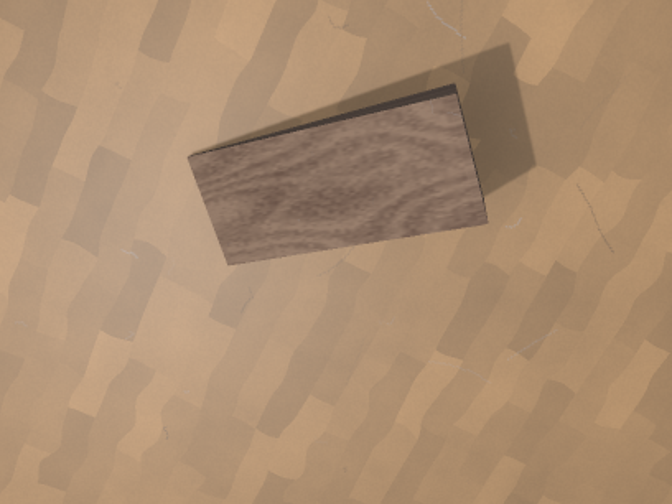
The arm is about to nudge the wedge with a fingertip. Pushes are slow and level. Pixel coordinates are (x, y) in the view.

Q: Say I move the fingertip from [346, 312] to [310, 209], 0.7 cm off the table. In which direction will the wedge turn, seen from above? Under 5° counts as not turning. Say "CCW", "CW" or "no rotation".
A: CW
